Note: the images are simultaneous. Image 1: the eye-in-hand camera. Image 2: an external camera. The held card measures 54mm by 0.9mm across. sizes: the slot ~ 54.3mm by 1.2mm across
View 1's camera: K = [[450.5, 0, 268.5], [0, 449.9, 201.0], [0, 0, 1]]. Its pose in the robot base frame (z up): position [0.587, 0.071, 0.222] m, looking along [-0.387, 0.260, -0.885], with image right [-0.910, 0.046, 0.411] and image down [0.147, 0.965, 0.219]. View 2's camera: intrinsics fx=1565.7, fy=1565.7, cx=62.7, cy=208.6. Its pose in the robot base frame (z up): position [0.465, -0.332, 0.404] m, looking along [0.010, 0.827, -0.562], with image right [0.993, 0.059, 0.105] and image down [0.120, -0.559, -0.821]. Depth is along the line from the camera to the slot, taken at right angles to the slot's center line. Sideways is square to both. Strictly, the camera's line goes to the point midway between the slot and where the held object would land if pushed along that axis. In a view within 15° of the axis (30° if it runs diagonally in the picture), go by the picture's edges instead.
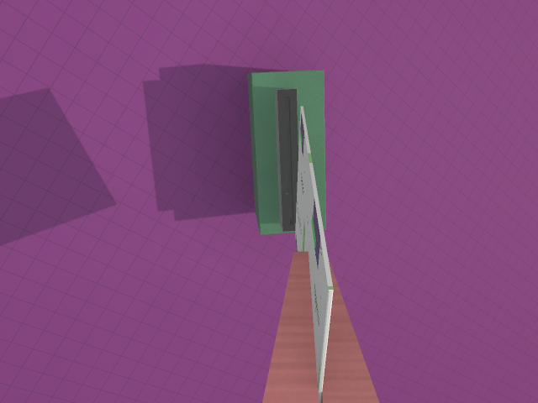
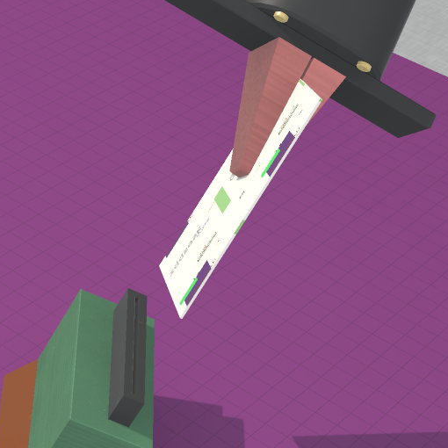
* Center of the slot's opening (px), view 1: (289, 163)
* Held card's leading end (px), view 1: (298, 175)
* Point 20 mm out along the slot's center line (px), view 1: (296, 172)
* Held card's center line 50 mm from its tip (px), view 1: (308, 266)
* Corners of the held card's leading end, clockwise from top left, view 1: (300, 109), (302, 109), (297, 230), (295, 230)
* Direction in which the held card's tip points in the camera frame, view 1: [0.00, -0.56, 0.83]
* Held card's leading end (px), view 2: (169, 291)
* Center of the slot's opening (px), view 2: (135, 343)
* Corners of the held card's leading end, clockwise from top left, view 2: (159, 267), (161, 268), (181, 317), (179, 316)
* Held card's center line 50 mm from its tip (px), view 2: (246, 171)
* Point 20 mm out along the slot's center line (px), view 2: (161, 304)
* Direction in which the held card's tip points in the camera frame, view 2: [-0.51, 0.83, 0.21]
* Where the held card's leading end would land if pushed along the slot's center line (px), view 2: (135, 343)
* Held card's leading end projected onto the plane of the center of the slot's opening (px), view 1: (289, 163)
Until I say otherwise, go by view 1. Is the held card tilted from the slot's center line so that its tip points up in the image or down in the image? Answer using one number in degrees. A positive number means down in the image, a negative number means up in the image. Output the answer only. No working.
-19
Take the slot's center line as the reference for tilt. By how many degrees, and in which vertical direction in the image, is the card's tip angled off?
19° up
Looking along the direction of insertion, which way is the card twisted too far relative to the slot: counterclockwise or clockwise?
clockwise
